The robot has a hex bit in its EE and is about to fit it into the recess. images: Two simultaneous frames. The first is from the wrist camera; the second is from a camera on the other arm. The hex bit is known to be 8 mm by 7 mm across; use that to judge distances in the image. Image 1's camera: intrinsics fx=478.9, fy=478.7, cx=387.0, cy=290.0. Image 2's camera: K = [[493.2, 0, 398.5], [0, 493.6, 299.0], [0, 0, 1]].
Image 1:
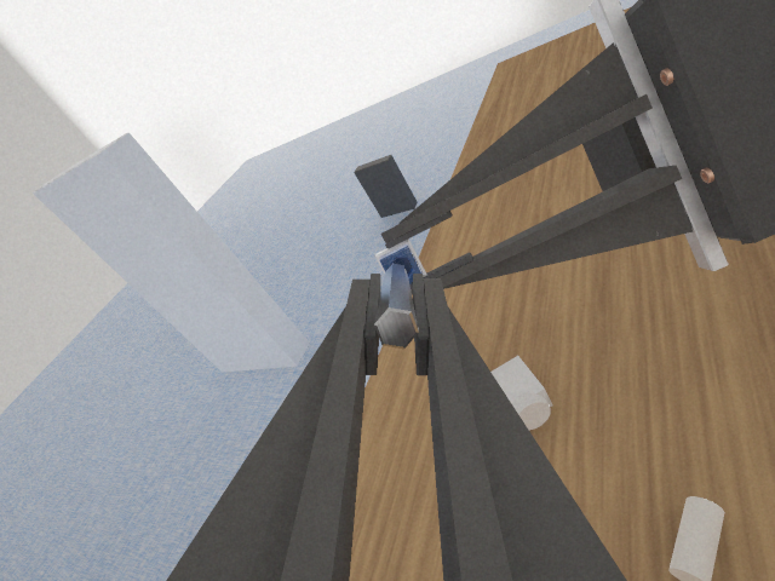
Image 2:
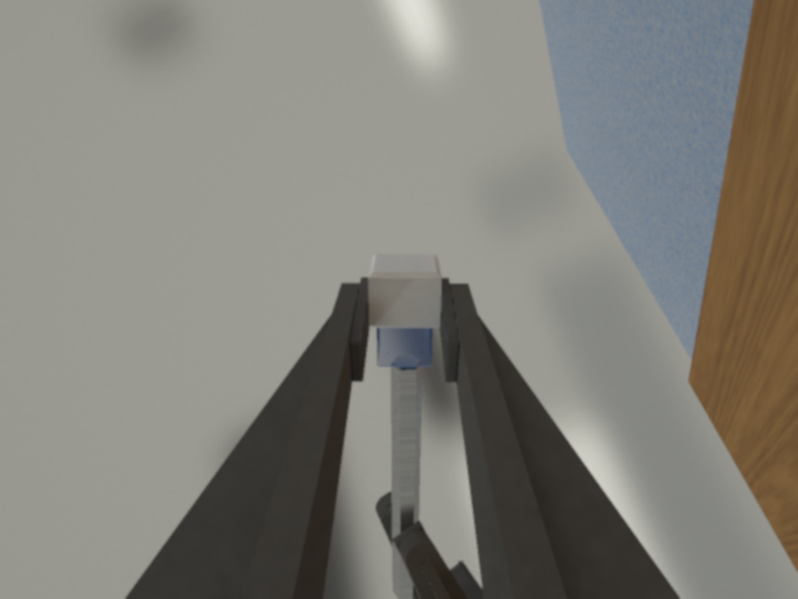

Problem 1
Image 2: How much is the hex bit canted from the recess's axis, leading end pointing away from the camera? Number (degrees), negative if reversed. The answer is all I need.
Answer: 0

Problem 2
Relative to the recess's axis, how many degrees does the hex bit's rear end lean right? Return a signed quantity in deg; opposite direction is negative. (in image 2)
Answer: 0

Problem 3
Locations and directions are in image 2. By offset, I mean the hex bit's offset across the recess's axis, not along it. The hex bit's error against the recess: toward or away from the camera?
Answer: Away

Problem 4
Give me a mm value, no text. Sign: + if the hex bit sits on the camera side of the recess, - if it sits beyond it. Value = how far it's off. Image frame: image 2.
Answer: -2.2
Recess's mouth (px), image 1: (401, 268)
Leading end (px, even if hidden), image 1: (396, 273)
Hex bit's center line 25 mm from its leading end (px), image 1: (396, 283)
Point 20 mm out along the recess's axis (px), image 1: (402, 275)
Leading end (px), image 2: (406, 361)
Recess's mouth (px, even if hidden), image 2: (404, 355)
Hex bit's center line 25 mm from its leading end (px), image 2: (406, 441)
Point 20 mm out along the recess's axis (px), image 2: (404, 422)
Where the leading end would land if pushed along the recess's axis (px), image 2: (406, 351)
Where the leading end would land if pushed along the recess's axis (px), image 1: (396, 273)

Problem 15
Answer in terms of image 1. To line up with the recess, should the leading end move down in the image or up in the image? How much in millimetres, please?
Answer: 1.5 mm up

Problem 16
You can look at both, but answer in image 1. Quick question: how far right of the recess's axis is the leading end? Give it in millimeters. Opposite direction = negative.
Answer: -1.7

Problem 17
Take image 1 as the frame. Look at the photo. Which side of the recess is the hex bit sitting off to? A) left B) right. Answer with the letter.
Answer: A
